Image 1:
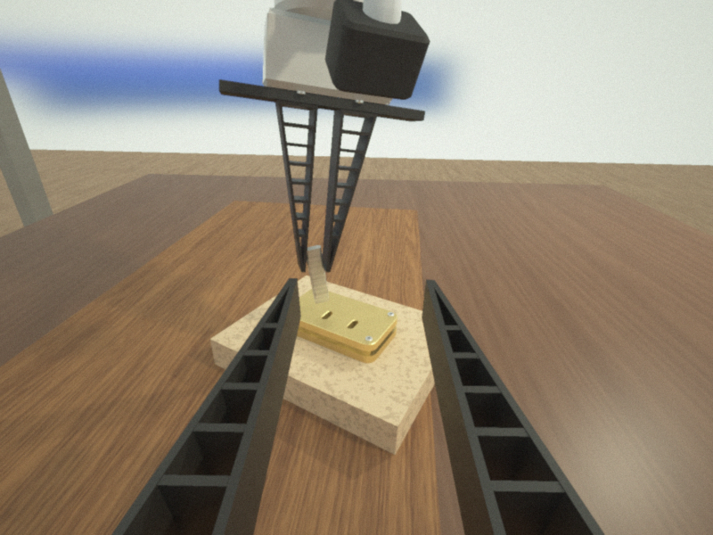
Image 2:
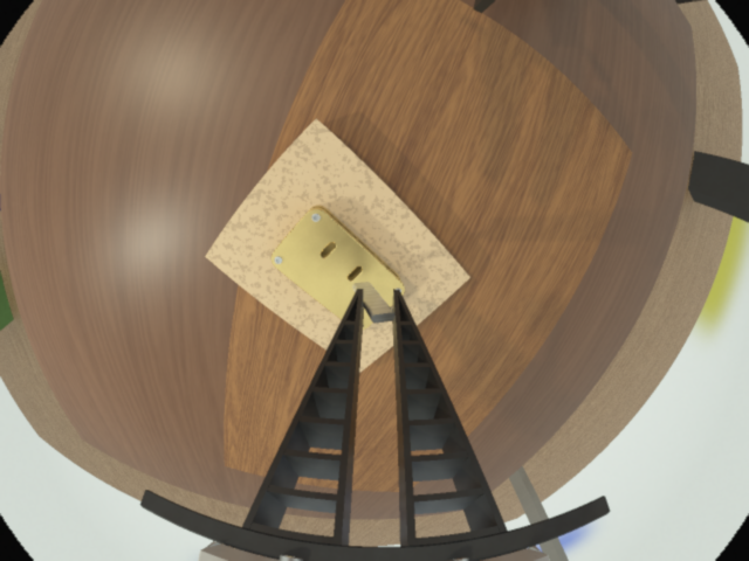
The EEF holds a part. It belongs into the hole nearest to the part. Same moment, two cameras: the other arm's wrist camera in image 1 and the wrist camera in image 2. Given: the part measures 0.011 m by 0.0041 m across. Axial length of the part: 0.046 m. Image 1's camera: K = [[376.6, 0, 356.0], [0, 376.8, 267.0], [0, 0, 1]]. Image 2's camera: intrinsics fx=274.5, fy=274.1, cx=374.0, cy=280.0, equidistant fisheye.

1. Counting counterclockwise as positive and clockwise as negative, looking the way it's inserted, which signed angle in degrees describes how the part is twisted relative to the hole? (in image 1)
-44.2°
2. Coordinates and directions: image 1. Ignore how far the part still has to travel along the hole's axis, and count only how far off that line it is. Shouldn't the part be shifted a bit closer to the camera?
Yes
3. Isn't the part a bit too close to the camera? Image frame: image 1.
No
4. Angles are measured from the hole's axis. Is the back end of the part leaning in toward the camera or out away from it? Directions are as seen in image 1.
toward
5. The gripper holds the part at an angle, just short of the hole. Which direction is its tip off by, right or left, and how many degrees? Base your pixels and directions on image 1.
Right, 6.2 degrees
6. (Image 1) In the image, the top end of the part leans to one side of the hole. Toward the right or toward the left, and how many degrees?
Toward the left, 6.2°
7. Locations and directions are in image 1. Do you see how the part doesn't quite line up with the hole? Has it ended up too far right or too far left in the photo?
It's ended up too far left.
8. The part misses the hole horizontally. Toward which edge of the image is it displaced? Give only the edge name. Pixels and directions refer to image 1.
left
